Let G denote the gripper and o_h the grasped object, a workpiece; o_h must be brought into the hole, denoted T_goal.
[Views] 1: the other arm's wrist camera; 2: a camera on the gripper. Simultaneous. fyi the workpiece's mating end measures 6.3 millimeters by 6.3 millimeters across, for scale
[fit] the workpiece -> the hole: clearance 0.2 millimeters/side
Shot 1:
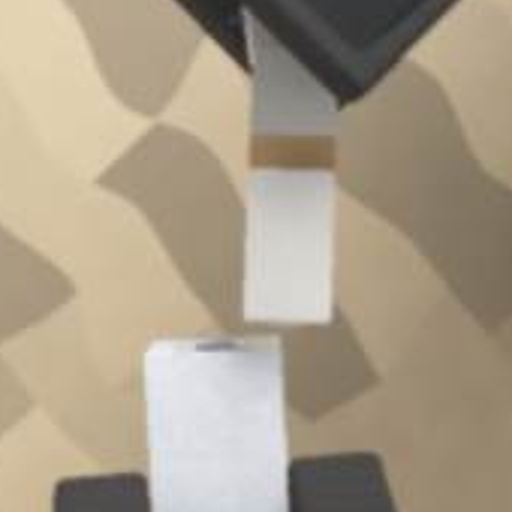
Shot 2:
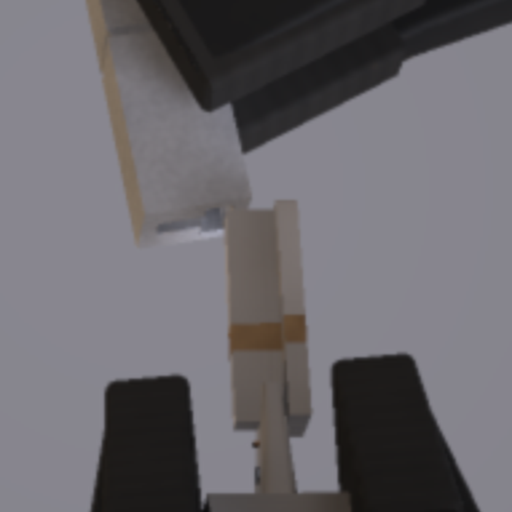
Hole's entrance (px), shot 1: (214, 346)
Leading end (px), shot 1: (285, 324)
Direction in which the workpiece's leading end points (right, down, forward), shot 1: [-0.04, 1.00, -0.08]
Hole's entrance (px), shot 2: (193, 224)
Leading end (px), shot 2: (258, 214)
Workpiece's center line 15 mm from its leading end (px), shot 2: (267, 370)
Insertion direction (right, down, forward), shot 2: [-0.19, -0.92, 0.34]
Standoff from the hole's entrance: 2.0 mm
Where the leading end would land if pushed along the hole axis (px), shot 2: (254, 194)
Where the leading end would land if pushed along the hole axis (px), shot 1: (287, 350)
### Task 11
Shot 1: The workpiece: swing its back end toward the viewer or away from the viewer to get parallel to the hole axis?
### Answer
Toward
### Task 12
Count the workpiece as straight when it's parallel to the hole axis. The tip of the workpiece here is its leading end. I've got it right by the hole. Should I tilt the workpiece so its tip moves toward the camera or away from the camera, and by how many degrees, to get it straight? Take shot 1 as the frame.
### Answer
Tip away from the camera, 10°
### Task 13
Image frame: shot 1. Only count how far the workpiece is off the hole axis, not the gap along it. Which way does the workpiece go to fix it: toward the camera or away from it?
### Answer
Away from the camera, 5.3 mm.
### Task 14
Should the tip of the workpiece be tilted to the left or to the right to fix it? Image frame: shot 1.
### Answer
The tip should be tilted to the right.
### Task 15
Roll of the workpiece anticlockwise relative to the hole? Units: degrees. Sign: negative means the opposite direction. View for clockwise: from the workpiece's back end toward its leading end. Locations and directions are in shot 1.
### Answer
2
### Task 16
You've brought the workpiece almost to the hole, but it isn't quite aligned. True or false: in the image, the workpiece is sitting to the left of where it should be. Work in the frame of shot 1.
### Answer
False
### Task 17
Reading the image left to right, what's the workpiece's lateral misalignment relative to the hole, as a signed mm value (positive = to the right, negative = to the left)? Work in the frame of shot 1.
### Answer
+5.5 mm
